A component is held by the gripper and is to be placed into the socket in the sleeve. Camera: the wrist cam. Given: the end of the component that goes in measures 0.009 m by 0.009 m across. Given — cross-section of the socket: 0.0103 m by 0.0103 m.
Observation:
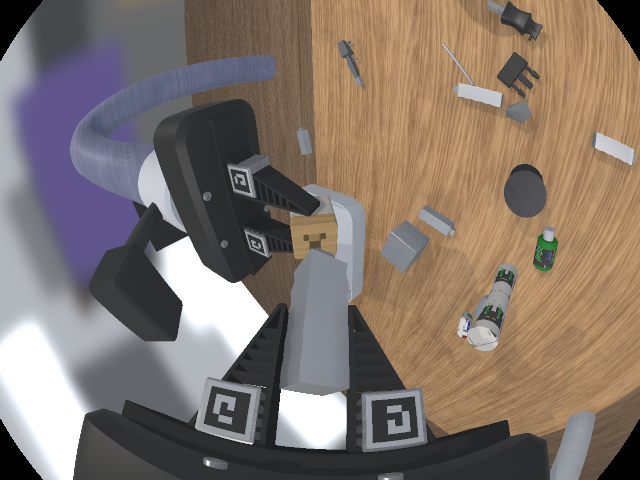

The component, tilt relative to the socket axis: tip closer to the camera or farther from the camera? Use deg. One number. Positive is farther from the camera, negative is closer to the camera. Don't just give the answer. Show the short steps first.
If it were straight, the component would be seen about 47° from end-on
It's seen about 45° from end-on
Its rear end leans 47 - 45 = 2° closer to the camera, so its tip points farther from the camera
So: 2
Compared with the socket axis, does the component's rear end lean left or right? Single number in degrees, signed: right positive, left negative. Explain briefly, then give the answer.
Tip at [320, 257]
50 mm back along its center line: [313, 370]
If it were straight, that would be at [340, 370]
The difference has a component of 26.2 px left
At about 3.22 px/mm, that's 26.2 / 3.22 = 8.1 mm
Its rear end leans asin(8.1 / 50) = 9° that way, so its tip points right
So: -9
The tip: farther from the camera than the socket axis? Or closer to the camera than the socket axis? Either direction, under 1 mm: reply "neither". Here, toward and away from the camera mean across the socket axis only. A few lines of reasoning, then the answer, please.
Tip at [320, 257], socket at [315, 242]
Gap along the axis ≈ 8.2 mm
Pushed straight in, it lands at [318, 244]
Its miss has a component of 2.6 px farther from the camera
Scale that way ≈ 1.57 px/mm
Offset = 2.6 / 1.57 = 1.7 mm
So: Farther
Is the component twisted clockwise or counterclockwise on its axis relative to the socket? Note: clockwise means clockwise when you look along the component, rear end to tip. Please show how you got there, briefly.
Across its tip, its midline runs from [312, 253] to [329, 260]
Matched to the socket, that would run from [311, 256] to [330, 257]
So it's rolled about 30° clockwise
So: Clockwise
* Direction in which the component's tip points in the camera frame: [0.05, -0.65, 0.75]
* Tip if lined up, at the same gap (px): [317, 255]
